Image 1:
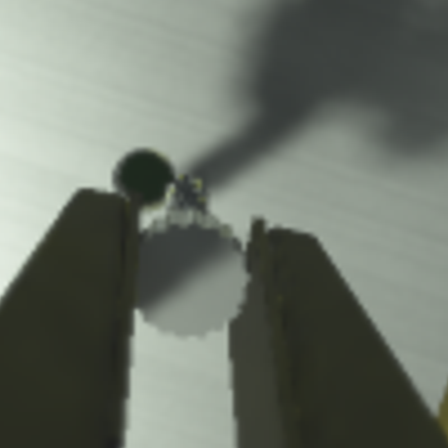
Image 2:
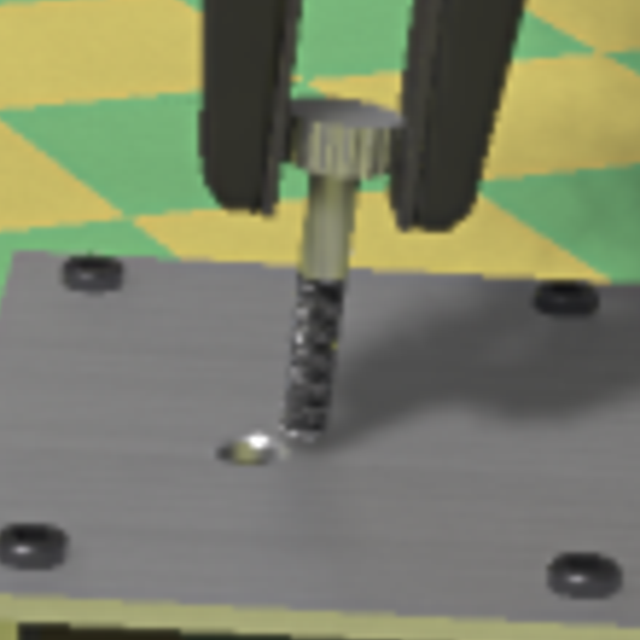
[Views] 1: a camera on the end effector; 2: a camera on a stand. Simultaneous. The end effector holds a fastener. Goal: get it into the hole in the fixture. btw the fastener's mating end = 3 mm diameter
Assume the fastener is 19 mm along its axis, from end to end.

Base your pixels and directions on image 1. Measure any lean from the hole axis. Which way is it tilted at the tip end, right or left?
left

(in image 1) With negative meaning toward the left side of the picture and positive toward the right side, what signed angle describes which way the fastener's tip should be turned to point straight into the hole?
+4°

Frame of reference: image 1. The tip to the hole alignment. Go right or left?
left

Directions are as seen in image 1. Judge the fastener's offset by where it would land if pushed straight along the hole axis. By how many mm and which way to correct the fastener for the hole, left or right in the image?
3.0 mm left

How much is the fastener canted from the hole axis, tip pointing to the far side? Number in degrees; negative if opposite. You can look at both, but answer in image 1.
3

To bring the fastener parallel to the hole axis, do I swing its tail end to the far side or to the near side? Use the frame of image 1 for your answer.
far side
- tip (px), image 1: (186, 194)
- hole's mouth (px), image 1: (145, 179)
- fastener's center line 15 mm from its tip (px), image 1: (187, 259)
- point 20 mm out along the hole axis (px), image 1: (109, 277)
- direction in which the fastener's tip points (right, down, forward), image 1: [0.00, -0.16, 0.99]
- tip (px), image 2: (302, 430)
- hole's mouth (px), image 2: (248, 450)
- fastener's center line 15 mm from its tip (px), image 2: (334, 182)
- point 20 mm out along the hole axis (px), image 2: (262, 121)
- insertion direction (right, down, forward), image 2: [-0.05, 0.92, 0.39]
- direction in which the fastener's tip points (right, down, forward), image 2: [-0.13, 0.93, 0.33]
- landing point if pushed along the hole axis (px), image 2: (301, 450)
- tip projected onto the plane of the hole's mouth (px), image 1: (188, 188)
